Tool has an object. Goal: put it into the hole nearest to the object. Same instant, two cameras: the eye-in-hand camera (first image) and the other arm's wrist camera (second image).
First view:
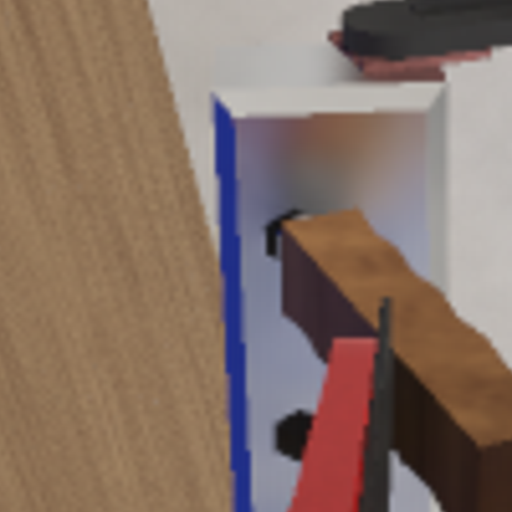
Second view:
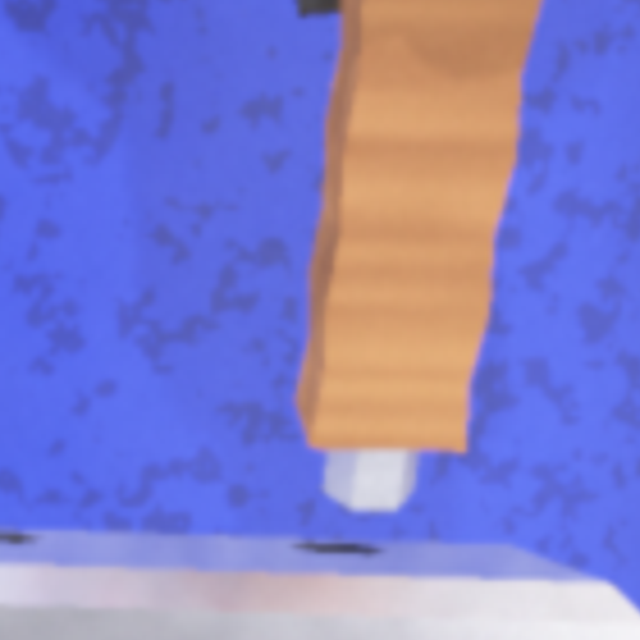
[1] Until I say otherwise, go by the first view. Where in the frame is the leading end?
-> (302, 240)
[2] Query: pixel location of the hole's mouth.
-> (294, 238)
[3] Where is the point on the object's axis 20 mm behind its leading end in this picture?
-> (382, 330)
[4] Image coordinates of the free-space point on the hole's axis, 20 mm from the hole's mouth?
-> (298, 332)
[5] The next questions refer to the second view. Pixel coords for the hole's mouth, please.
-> (337, 548)
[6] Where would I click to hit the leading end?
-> (367, 493)
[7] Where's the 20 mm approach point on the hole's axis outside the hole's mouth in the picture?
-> (359, 252)
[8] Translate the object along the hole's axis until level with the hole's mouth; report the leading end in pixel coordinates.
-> (363, 550)
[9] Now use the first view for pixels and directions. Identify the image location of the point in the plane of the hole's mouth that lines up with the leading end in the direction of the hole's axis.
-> (301, 223)
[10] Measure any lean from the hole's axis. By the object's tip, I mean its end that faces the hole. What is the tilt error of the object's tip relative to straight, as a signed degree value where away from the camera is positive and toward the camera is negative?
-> -1.5°
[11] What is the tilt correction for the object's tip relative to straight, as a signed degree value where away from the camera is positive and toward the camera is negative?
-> +1.5°
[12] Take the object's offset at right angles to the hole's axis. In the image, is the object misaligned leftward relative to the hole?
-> No
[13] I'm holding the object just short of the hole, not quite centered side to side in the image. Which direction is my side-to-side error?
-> Rightward.
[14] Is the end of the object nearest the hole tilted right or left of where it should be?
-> left
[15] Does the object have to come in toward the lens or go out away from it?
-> out
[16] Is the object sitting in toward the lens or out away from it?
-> in
